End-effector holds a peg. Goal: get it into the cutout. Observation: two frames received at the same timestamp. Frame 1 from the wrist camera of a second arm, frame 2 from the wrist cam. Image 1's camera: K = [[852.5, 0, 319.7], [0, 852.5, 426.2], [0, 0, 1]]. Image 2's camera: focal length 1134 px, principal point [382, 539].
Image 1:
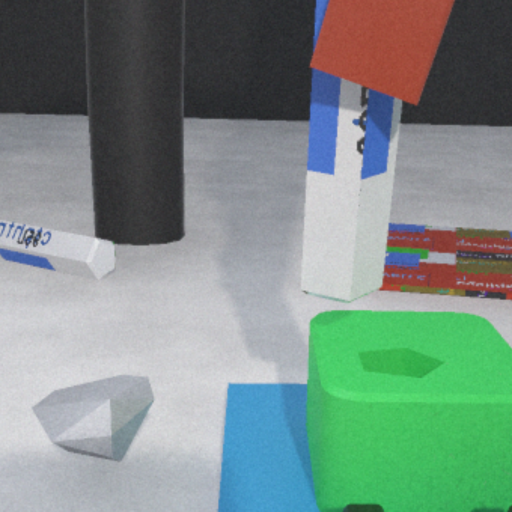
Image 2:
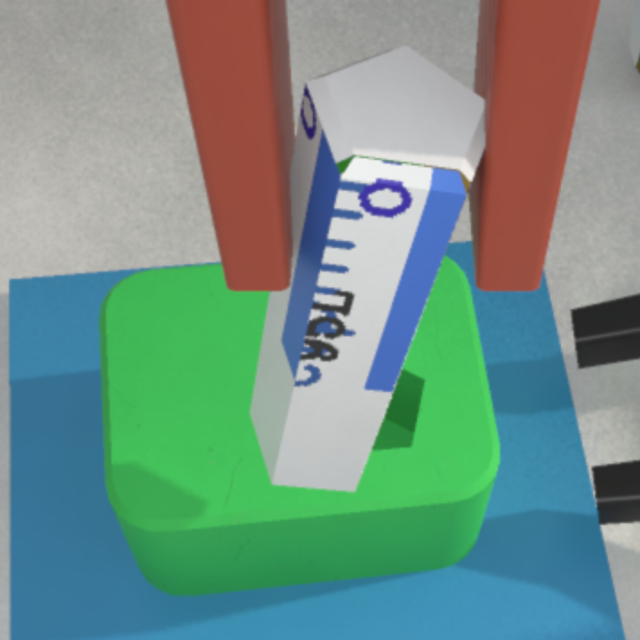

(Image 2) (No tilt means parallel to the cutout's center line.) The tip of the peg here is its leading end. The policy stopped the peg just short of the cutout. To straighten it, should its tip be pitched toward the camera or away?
Its tip should be pitched away from the camera.
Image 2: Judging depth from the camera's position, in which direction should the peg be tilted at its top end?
Toward the camera's position
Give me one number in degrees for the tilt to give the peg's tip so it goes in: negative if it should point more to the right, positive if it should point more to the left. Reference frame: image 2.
-9°
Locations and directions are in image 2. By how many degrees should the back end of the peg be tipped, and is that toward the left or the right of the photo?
9°, toward the left.
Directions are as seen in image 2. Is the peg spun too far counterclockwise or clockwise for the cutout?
Clockwise
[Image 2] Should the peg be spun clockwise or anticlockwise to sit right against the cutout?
anticlockwise
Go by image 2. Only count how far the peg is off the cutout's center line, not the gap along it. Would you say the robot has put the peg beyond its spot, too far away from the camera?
No
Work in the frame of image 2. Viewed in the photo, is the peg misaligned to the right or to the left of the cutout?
Left
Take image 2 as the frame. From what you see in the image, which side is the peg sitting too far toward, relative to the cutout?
The left
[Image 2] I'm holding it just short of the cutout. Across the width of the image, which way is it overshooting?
To the left.
